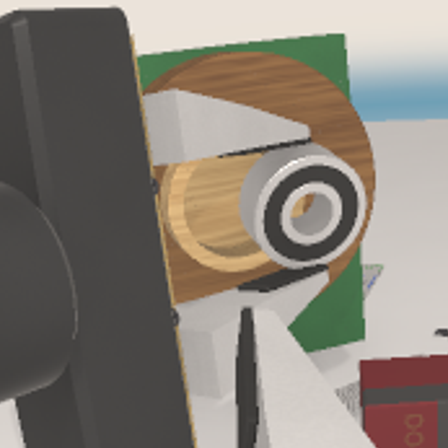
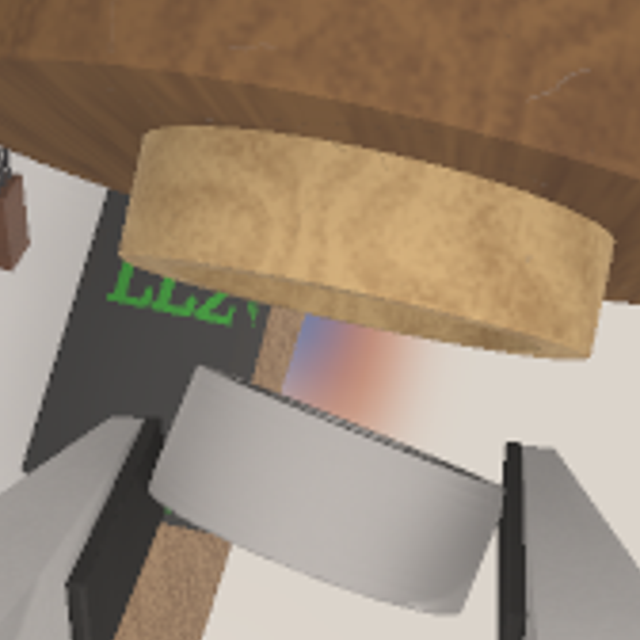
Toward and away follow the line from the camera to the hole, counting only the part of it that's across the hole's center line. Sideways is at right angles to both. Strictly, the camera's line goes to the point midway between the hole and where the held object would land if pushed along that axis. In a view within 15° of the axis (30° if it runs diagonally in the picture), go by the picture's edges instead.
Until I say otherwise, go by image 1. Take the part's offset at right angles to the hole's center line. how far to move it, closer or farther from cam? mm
closer, 12.2 mm
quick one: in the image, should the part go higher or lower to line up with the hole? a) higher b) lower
b
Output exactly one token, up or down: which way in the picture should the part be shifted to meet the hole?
down
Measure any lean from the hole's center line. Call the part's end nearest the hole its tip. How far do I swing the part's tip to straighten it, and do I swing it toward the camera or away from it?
5°, away from the camera
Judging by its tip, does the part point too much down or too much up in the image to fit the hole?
up
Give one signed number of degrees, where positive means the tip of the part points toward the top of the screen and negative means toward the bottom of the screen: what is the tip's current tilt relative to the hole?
9
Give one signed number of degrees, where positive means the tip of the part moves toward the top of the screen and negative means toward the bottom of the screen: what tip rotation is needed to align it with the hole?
-9
